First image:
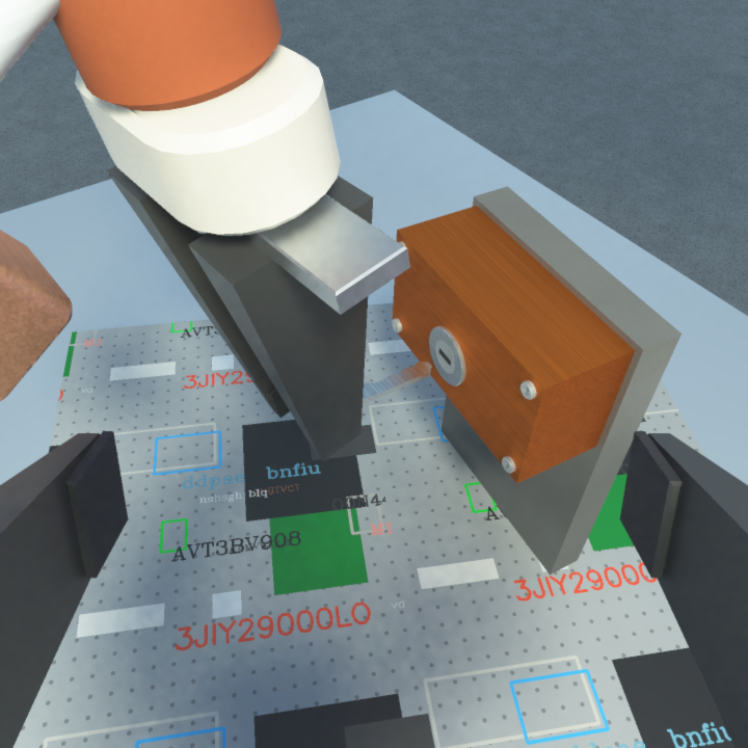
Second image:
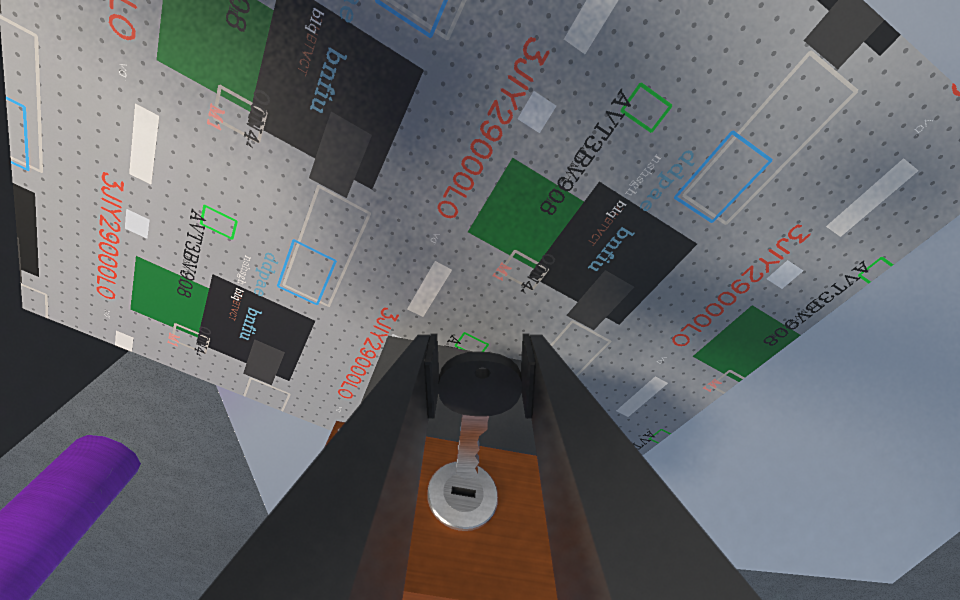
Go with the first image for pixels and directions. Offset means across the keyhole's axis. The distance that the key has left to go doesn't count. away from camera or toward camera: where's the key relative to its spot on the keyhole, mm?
away from camera, 1.3 mm
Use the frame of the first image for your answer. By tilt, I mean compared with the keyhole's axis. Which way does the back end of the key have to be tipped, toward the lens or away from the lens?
Away from the lens
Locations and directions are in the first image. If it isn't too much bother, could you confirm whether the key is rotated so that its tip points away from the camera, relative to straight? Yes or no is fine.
Yes
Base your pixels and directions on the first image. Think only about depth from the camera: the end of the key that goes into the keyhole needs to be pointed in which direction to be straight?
Toward the camera
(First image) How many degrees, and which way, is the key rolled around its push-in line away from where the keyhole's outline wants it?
5° counterclockwise.
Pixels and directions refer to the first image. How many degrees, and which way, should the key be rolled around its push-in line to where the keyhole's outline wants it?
5° clockwise.
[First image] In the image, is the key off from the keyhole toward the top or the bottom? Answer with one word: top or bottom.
bottom
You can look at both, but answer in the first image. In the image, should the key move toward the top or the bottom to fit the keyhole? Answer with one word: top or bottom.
top
